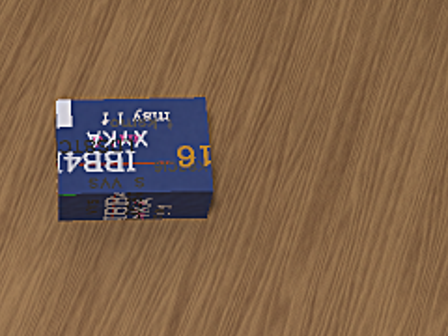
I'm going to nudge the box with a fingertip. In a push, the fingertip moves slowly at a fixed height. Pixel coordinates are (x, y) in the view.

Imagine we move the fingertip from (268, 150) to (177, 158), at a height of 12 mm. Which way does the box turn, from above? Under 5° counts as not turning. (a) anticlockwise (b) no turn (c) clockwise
b
